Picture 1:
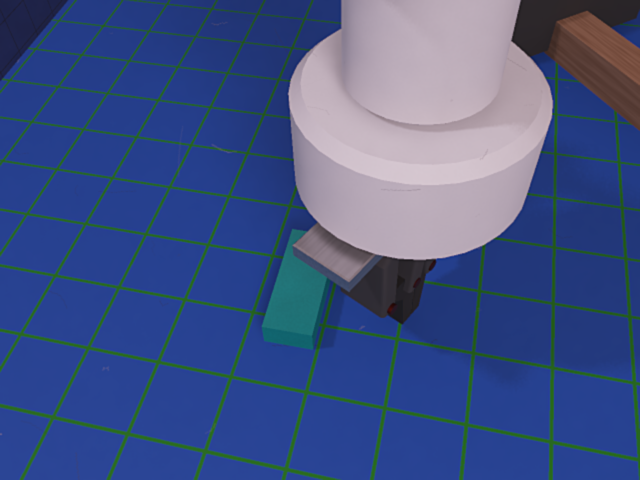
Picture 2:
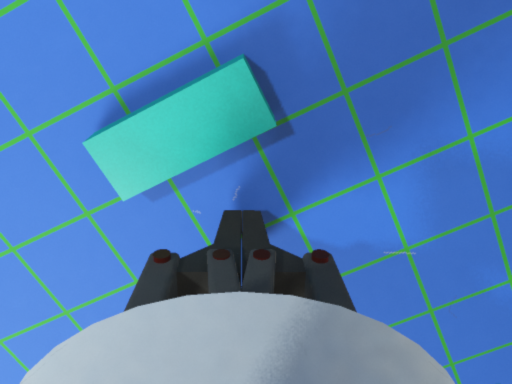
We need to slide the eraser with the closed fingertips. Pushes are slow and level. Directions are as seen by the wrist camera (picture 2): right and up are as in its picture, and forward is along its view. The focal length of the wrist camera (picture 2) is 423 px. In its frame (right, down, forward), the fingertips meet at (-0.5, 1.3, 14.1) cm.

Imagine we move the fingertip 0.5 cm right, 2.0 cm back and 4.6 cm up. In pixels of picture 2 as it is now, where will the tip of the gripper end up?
(257, 79)

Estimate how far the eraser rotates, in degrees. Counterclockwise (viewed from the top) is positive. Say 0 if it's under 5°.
35
